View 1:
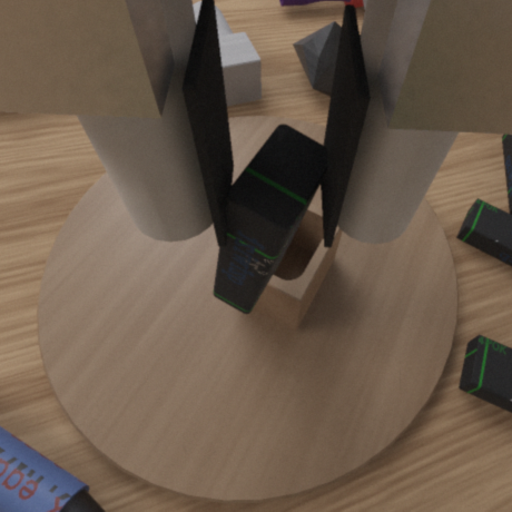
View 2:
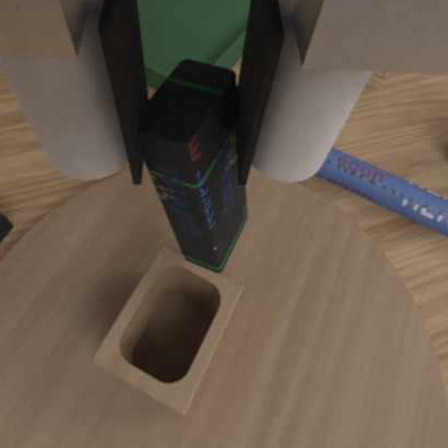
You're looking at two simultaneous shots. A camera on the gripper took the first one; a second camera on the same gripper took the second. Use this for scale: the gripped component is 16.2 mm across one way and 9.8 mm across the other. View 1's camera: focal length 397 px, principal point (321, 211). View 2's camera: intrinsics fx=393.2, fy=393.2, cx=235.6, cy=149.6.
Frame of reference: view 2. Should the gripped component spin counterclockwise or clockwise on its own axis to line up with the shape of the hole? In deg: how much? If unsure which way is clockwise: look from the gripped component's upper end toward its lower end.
1.1° clockwise
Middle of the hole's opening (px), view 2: (172, 320)
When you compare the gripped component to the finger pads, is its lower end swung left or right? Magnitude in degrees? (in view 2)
9.5° right
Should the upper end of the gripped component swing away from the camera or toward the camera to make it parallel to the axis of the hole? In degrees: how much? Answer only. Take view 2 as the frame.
4.7° toward
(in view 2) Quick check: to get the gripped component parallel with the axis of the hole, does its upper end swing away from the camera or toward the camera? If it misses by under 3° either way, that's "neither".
Toward
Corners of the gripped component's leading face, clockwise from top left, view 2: (213, 201), (249, 215), (220, 275), (181, 258)
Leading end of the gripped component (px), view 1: (248, 276)
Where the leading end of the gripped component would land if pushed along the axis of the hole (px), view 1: (250, 293)
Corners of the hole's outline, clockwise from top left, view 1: (282, 197), (332, 221), (295, 286), (240, 258)
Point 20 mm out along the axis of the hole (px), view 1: (291, 197)
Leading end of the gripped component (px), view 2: (217, 236)
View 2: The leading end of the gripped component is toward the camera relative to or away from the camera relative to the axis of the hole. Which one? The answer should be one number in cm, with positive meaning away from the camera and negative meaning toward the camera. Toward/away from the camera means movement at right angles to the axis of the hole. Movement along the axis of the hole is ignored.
1.66
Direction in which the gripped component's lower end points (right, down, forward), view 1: [-0.27, 0.47, 0.84]
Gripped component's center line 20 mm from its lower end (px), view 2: (206, 189)
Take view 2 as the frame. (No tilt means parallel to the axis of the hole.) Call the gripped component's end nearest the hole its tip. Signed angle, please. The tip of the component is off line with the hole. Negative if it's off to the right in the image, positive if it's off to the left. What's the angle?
-9.8°
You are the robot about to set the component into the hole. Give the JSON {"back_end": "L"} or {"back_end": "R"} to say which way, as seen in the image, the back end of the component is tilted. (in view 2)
{"back_end": "L"}
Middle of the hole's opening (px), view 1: (288, 239)
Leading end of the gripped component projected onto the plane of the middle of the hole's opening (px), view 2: (214, 251)
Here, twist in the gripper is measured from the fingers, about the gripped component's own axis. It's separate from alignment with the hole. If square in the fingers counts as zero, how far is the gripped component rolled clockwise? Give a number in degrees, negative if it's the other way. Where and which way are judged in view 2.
27.8
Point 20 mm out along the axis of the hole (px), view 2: (169, 298)
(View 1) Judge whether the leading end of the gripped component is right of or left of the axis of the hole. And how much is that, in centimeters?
1.04 cm left
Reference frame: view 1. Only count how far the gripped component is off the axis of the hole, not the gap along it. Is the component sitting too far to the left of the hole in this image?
Yes
